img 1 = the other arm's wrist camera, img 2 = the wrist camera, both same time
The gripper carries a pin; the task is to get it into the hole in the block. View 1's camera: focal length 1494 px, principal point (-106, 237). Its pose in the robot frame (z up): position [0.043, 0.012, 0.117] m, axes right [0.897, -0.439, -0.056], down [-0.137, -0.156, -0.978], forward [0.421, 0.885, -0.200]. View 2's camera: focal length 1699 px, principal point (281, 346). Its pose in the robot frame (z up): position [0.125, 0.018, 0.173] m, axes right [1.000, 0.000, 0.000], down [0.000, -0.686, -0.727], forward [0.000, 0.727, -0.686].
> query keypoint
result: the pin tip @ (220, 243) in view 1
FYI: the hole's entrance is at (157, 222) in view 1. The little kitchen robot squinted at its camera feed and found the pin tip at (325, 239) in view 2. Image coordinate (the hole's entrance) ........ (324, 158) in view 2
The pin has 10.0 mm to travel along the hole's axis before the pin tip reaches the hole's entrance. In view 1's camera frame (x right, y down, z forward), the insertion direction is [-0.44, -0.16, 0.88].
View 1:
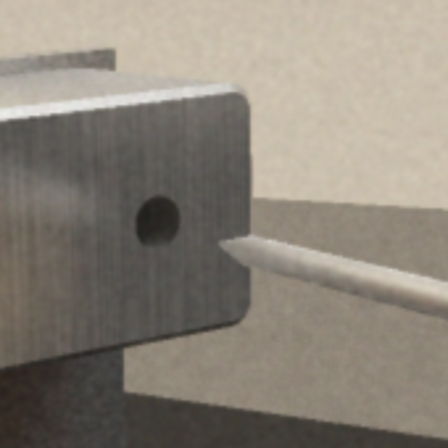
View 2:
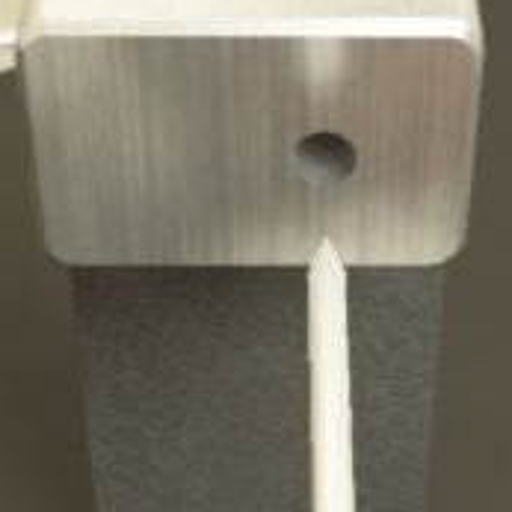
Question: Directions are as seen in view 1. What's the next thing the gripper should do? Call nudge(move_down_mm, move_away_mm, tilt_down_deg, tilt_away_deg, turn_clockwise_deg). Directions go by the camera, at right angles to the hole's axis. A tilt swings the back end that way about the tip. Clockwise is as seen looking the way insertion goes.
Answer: nudge(-0.5, -0.1, 0, 0, 0)
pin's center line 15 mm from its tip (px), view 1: (333, 272)
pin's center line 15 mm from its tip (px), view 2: (329, 371)
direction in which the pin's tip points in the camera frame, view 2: [0.00, -0.69, 0.73]
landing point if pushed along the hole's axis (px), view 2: (323, 163)
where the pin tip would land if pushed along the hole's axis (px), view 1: (157, 227)
